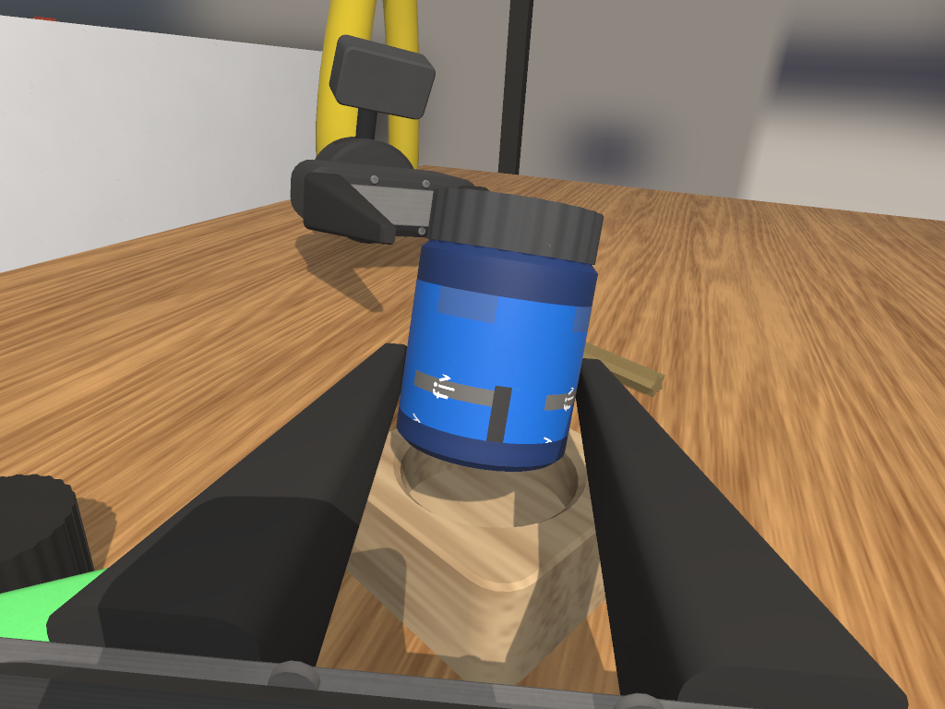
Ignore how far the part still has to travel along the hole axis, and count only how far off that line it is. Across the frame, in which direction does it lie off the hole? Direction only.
left
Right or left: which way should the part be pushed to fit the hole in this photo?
It should be pushed to the right.
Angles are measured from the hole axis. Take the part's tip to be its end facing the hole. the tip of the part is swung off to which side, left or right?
left
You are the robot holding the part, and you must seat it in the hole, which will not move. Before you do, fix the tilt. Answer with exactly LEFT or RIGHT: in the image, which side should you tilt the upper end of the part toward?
LEFT
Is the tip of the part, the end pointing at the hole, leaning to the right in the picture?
No
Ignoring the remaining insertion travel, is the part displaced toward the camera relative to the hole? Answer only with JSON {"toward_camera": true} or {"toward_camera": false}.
{"toward_camera": true}
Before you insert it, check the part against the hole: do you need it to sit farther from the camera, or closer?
Farther
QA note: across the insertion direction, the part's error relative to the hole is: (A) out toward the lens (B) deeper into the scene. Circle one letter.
A
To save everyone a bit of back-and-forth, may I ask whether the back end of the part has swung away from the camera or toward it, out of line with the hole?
Away
